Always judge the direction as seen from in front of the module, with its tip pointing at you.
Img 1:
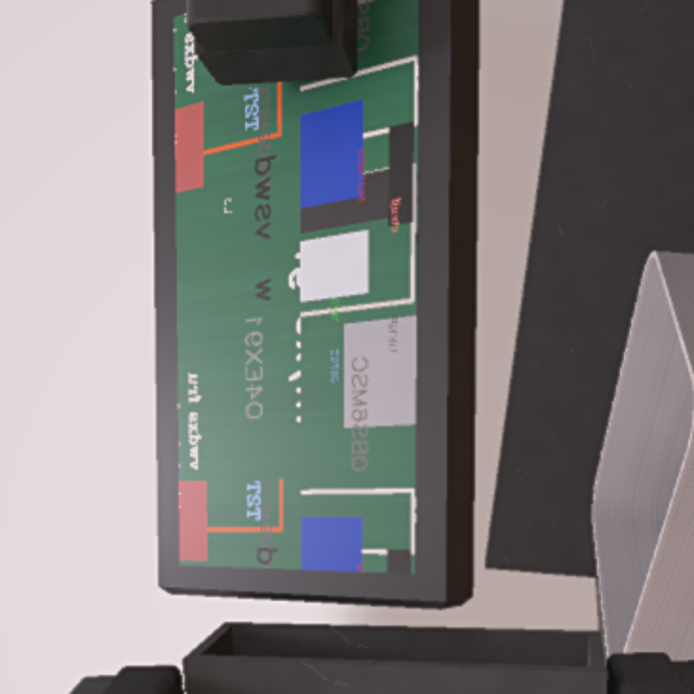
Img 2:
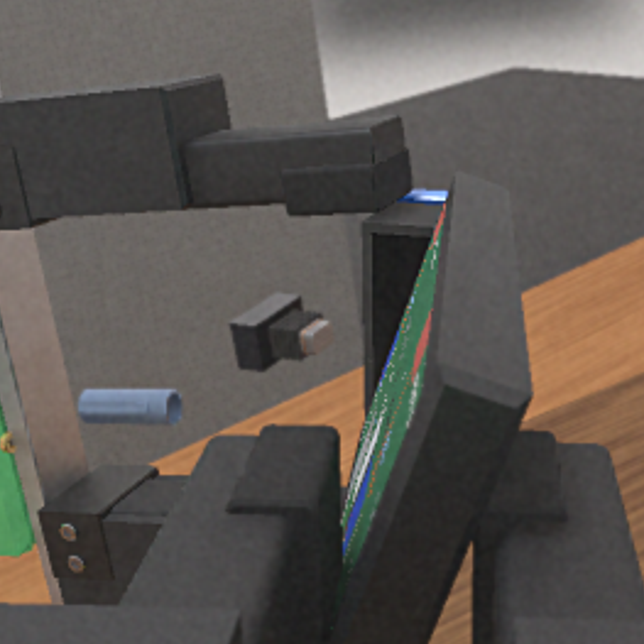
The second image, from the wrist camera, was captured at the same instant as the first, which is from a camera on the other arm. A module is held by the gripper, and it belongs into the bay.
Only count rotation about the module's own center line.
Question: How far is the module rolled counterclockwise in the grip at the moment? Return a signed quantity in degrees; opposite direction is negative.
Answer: 19
